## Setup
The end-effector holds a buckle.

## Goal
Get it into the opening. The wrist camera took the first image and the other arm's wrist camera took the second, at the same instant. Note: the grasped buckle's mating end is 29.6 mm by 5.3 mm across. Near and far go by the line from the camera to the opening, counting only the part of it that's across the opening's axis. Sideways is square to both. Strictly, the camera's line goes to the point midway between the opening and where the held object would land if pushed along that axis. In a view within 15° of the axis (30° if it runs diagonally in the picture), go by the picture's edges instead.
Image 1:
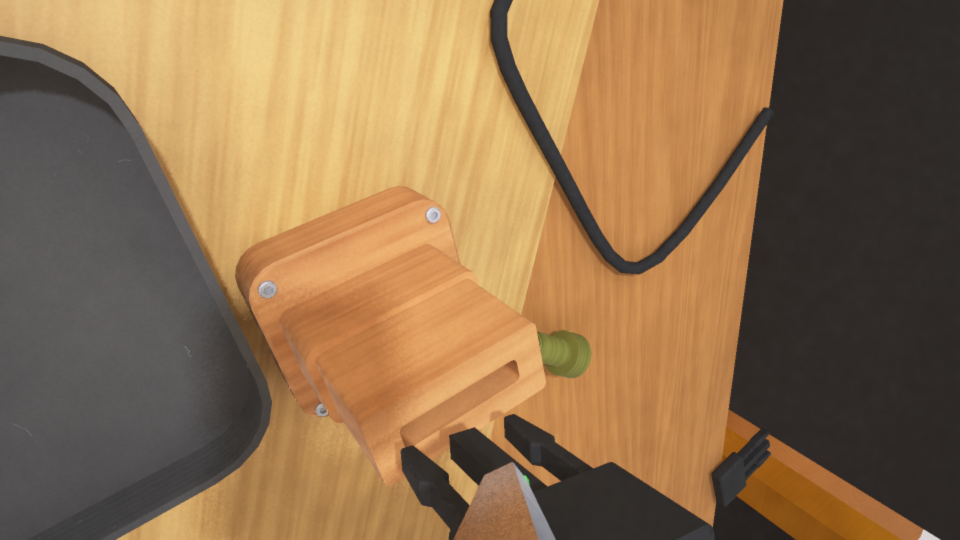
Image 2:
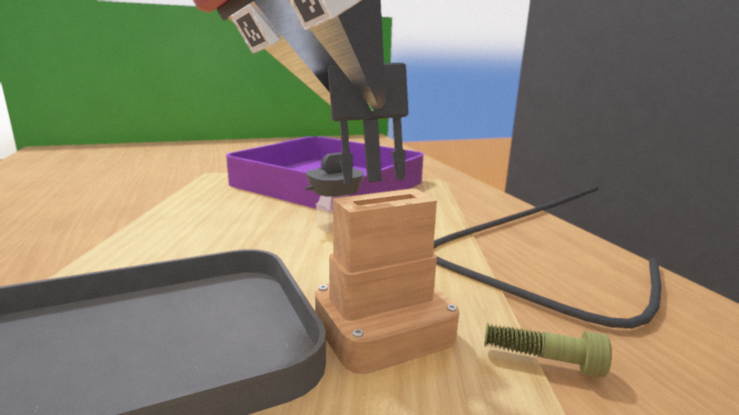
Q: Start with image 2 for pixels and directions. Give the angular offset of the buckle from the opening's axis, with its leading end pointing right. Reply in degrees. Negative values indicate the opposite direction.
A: +6

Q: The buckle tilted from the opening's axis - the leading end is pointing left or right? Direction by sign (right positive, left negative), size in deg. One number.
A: +6

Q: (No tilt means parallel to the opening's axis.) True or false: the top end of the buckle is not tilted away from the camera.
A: False

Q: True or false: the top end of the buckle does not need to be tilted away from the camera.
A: True

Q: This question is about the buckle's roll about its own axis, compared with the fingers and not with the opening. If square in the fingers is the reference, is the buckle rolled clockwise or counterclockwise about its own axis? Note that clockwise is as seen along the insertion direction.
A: Clockwise

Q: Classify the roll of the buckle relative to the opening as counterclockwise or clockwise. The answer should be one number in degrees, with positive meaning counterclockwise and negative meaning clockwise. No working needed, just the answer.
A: -17

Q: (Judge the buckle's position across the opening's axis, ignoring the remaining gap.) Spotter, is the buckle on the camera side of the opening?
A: Yes

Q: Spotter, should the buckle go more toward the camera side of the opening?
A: No

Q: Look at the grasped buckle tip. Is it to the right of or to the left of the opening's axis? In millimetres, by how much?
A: 5.3 mm left

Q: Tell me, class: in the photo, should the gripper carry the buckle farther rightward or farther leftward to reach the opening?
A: It should carry it farther rightward.

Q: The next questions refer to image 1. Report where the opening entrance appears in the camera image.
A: [462, 402]

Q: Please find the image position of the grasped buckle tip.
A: [461, 441]

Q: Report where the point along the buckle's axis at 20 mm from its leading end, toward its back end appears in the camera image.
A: [512, 487]

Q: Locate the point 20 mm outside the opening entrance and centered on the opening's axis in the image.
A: [514, 455]

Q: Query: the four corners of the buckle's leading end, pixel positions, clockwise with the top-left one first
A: [400, 448], [515, 413], [516, 435], [402, 473]

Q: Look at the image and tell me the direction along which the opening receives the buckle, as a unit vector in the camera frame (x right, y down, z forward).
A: [-0.55, -0.35, 0.76]

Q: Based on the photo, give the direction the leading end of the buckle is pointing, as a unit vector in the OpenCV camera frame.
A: [-0.50, -0.16, 0.85]

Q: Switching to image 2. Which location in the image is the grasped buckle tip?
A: [374, 181]

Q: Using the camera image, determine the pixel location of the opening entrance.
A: [385, 199]

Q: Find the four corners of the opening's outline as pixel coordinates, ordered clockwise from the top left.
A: [351, 201], [410, 193], [418, 197], [358, 205]

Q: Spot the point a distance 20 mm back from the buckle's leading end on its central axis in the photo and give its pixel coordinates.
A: [371, 136]

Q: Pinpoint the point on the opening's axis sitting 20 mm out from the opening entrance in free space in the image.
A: [387, 156]

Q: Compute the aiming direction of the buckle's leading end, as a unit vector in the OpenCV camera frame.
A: [0.07, 0.99, 0.14]

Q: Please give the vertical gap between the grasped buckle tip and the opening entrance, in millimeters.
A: 9.3

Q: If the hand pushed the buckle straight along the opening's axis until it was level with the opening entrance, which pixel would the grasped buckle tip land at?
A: [373, 201]

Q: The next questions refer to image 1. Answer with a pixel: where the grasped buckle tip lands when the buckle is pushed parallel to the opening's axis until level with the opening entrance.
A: [439, 417]
